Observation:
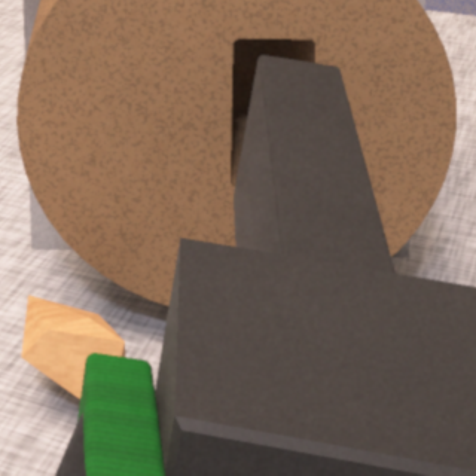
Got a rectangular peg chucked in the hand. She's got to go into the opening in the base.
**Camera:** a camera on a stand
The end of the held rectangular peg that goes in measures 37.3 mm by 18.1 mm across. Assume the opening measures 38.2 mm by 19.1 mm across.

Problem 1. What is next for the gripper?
Tilt the rectangular peg's tail end 3° to the right, pivoting on its tip. Turn it 8° anticlockwise, as seen from its tail end. Shift the rectangular peg 2 mm to the left. Then slide it straight in.
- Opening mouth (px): [272, 114]
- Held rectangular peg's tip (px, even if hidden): [285, 133]
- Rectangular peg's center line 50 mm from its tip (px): [302, 254]
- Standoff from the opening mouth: 11 mm
